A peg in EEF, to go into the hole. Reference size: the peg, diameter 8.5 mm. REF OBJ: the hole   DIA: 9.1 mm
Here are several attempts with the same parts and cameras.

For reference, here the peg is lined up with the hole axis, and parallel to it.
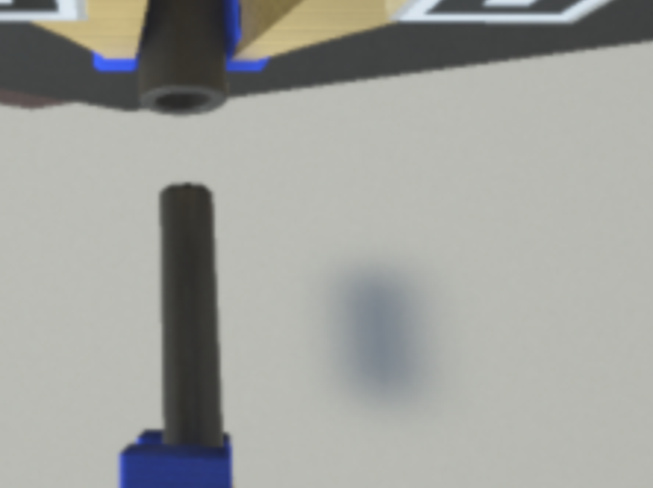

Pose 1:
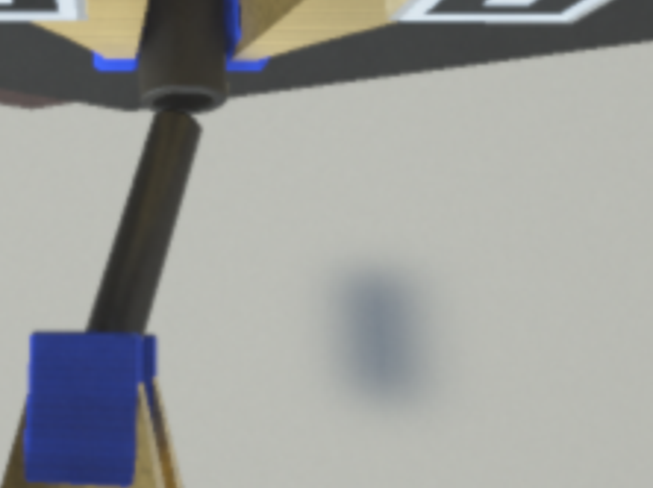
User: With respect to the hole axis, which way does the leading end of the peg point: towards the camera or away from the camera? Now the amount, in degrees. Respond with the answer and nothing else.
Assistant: away, 8°

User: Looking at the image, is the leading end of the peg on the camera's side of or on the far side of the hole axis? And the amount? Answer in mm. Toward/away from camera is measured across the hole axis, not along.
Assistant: far side, 1.6 mm

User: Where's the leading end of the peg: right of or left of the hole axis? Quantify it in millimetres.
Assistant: left, 0.8 mm

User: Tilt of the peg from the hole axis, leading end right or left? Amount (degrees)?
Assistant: right, 16°
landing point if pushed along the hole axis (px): (178,105)

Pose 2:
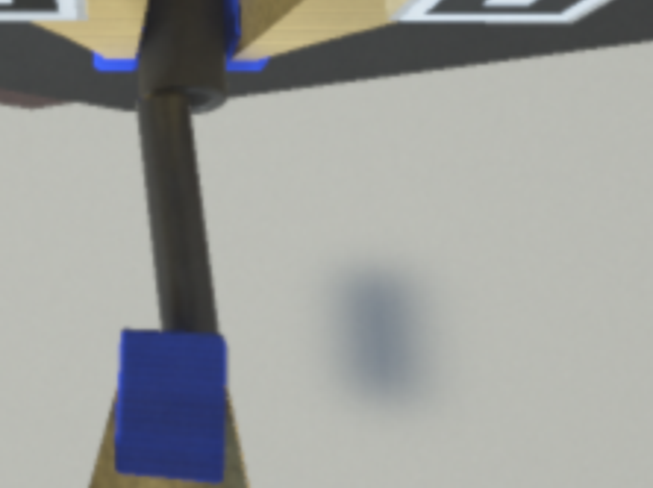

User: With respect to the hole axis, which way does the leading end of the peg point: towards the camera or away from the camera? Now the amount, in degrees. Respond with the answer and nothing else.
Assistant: towards, 7°

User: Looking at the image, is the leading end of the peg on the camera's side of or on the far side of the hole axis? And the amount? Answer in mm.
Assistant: camera's side, 5.4 mm

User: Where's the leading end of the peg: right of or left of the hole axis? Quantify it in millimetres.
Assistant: left, 3.5 mm

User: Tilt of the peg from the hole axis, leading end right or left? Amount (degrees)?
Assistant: left, 6°
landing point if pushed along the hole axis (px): (161,91)

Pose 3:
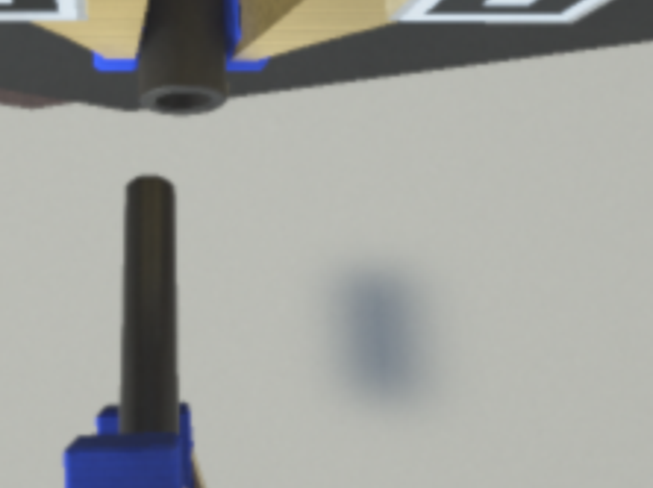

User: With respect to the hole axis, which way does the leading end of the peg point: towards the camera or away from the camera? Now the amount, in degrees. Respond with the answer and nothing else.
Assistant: away, 11°

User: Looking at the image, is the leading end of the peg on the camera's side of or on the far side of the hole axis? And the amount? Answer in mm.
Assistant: far side, 5.9 mm

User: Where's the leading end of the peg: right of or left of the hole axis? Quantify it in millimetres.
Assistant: left, 5.8 mm

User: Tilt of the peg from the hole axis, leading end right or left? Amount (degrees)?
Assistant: right, 1°
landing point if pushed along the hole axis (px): (149,114)

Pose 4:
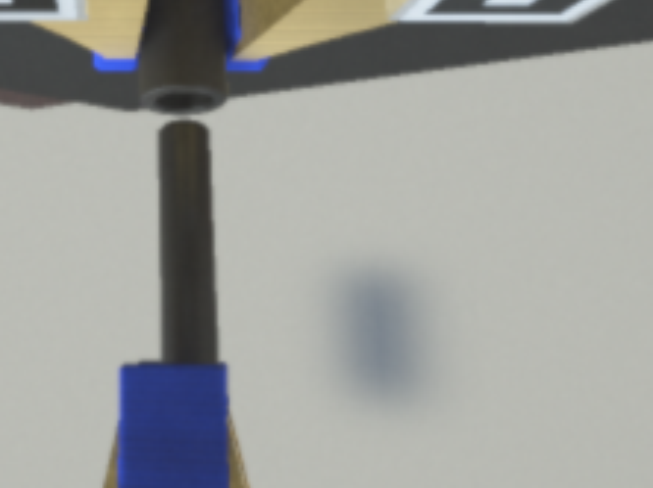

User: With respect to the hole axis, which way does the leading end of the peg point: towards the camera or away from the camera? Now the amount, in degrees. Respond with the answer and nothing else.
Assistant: 0°

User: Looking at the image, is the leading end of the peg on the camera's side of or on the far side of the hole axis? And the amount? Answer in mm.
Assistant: camera's side, 0.1 mm

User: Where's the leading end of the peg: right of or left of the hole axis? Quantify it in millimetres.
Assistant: left, 0.1 mm

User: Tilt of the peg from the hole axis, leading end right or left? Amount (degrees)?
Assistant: 0°
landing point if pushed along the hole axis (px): (182,102)

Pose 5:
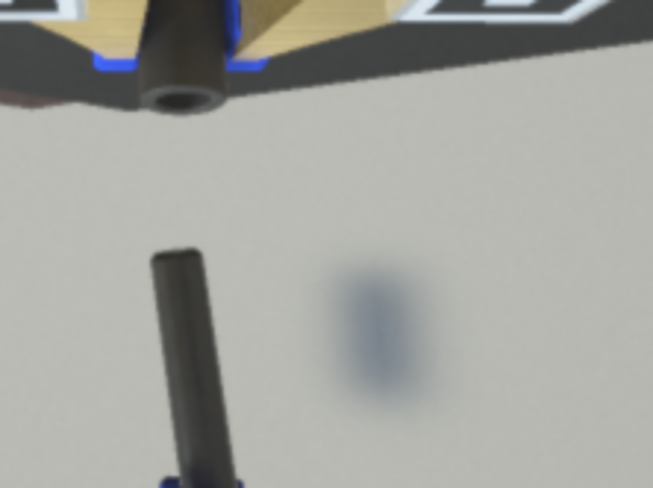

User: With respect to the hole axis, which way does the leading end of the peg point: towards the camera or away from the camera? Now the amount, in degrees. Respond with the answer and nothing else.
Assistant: towards, 11°

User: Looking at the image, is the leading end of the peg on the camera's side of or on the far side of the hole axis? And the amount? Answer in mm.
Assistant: far side, 3.2 mm

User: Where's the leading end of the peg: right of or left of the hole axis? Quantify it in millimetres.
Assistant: left, 1.9 mm

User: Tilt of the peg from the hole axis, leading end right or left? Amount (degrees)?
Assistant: left, 7°
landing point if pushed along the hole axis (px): (172,109)

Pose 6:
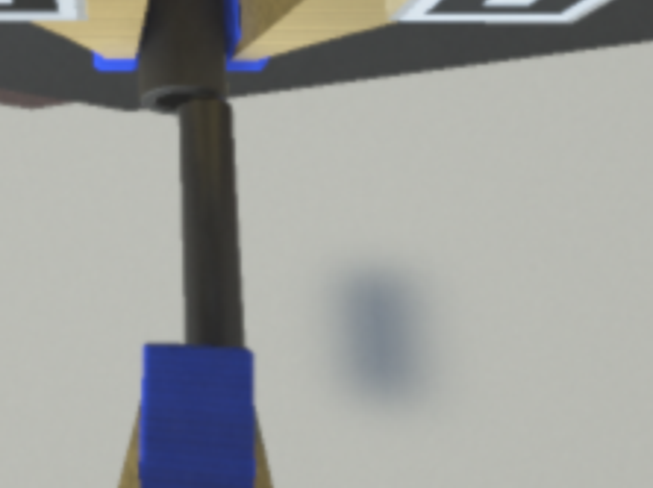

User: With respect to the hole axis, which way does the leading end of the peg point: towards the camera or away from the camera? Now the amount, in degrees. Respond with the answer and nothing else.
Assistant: 0°

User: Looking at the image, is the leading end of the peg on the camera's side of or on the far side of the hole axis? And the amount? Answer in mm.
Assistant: camera's side, 3.8 mm

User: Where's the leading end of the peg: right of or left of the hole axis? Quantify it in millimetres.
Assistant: right, 3.5 mm

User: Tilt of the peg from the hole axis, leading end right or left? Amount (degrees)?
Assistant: 0°
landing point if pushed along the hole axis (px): (204,93)

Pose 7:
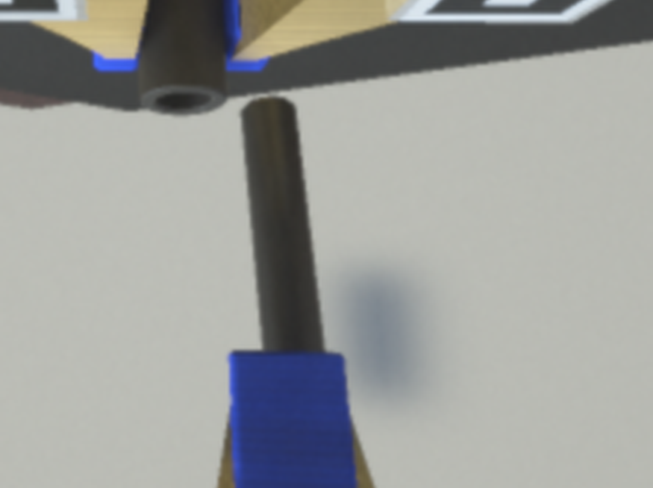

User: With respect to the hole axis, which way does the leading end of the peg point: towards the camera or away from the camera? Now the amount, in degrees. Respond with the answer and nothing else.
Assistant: 0°

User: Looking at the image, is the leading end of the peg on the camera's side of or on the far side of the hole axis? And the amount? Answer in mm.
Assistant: camera's side, 3.3 mm

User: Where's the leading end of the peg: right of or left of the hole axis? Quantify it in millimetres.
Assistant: right, 13.2 mm

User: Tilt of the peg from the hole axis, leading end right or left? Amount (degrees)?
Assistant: left, 2°
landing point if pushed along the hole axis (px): (266,91)
